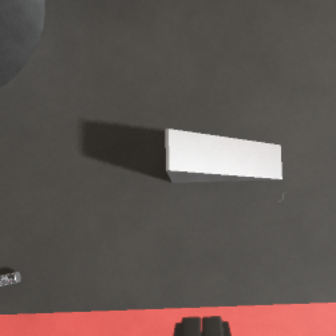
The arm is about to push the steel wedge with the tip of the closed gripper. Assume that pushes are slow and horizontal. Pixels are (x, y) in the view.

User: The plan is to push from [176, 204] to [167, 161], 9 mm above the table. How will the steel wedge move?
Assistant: It slides, and turns clockwise by about 25° (seen from above).
